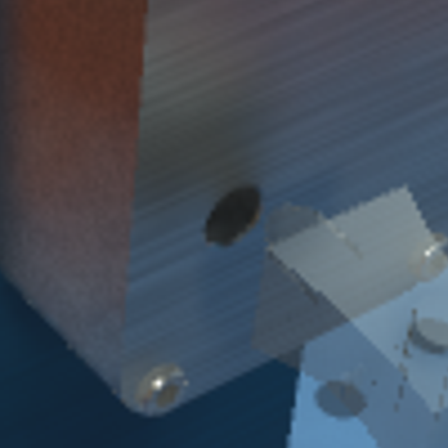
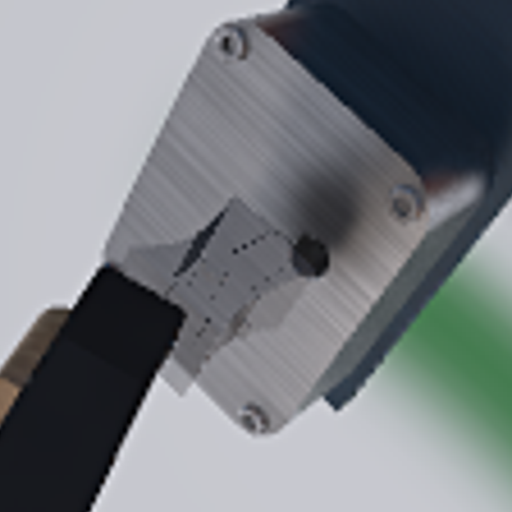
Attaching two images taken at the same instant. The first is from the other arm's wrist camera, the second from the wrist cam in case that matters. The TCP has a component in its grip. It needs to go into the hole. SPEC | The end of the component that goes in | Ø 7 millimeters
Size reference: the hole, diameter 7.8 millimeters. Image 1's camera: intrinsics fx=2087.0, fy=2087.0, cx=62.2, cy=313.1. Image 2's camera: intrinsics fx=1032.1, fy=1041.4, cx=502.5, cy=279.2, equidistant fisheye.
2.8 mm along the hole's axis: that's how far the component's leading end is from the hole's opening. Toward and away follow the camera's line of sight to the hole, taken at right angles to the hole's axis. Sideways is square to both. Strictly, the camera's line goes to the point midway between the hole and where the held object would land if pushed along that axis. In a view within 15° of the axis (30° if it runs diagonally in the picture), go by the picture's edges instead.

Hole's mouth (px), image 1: (234, 216)
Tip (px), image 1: (278, 219)
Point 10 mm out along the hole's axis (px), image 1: (291, 269)
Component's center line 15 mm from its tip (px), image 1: (364, 301)
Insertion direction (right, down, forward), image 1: [-0.57, -0.59, 0.58]
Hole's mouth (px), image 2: (309, 256)
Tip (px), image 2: (284, 245)
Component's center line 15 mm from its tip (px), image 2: (235, 274)
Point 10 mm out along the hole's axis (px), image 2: (277, 275)
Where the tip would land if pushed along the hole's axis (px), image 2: (293, 240)
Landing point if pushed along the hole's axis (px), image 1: (263, 205)
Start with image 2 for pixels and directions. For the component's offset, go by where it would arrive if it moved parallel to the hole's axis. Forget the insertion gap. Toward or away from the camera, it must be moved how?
Toward the camera
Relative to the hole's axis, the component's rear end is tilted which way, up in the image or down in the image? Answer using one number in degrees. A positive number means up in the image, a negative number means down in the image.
-1
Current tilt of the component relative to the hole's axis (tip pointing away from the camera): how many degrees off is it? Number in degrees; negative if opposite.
1
